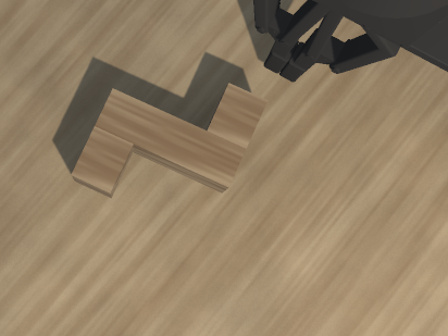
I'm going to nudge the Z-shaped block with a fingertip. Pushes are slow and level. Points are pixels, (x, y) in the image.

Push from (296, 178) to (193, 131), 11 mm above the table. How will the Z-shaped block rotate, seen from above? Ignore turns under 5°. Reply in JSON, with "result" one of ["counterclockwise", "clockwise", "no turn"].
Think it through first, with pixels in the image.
In the image, it goes mostly left.
The center of mass is at (168, 141).
The push's line passes above the center of mass.
Pushing left, above the center of mass, turns it counterclockwise.
Answer: {"result": "counterclockwise"}
